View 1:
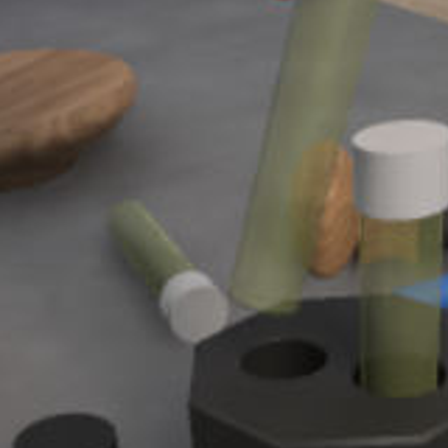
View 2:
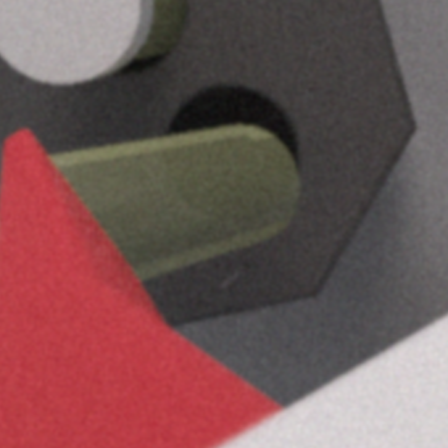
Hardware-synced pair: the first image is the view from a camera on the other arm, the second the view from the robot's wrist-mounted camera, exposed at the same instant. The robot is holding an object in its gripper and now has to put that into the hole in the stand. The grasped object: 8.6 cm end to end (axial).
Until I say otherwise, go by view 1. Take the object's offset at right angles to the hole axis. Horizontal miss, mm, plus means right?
-4 mm
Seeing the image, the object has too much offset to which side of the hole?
The left
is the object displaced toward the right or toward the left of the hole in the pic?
toward the left
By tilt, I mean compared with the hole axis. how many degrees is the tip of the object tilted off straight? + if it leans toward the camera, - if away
+10°
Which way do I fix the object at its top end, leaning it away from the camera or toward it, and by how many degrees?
Toward the camera, 10°
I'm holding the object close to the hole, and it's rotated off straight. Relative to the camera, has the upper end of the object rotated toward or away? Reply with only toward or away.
away
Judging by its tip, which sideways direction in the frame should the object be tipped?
Right
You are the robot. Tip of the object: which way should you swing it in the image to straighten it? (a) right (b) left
a
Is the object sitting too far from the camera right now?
Yes
